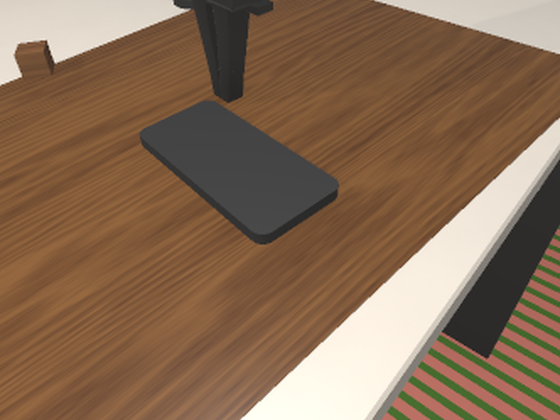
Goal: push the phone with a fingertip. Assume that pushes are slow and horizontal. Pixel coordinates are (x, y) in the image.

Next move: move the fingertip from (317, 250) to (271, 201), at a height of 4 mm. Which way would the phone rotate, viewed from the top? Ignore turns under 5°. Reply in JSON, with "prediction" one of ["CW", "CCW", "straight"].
{"prediction": "straight"}
